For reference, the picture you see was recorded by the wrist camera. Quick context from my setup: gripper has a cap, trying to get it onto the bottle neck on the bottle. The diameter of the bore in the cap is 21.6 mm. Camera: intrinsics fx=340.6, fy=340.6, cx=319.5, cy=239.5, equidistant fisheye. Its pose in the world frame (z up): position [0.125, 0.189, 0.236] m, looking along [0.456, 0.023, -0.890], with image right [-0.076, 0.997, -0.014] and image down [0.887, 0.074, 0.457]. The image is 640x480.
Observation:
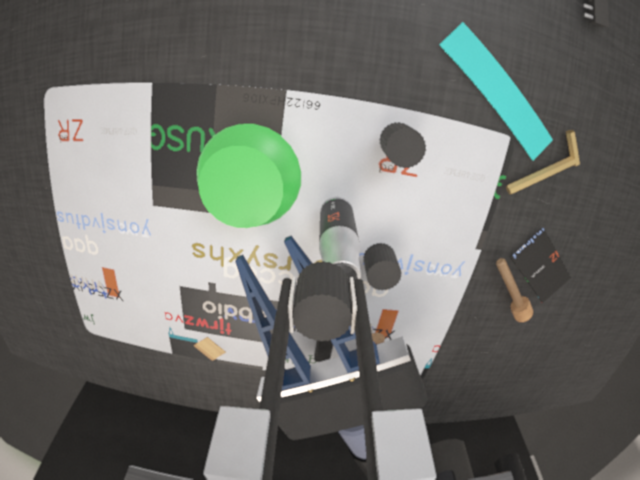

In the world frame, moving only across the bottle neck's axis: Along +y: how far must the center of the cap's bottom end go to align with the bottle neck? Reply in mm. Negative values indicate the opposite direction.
10
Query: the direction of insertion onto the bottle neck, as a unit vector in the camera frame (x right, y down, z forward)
[0.01, -0.46, 0.89]
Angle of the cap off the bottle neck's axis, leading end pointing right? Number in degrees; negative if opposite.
1
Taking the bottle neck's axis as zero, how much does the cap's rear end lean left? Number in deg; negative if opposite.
1
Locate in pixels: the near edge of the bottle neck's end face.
(341, 262)
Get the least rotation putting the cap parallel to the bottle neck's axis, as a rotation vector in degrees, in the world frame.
[-1, 1, 0]
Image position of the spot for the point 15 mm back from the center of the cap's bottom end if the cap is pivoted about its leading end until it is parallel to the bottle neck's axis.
(322, 302)
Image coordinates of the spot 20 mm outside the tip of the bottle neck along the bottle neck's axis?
(343, 301)
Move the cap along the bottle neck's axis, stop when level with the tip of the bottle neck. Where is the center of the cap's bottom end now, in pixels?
(323, 277)
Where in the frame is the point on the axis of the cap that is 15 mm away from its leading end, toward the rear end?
(322, 301)
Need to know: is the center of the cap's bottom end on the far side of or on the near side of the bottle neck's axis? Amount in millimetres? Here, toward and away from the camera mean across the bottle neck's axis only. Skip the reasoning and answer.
1 mm to the near side
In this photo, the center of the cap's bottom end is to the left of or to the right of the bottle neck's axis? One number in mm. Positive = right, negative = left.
-10
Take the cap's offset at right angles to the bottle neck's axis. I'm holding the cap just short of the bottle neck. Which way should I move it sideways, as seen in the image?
Right.
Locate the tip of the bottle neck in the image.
(341, 278)
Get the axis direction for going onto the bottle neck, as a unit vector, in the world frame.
[0.00, 0.00, -1.00]
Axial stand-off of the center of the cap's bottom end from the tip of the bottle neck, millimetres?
5 mm
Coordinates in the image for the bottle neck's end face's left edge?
(322, 278)
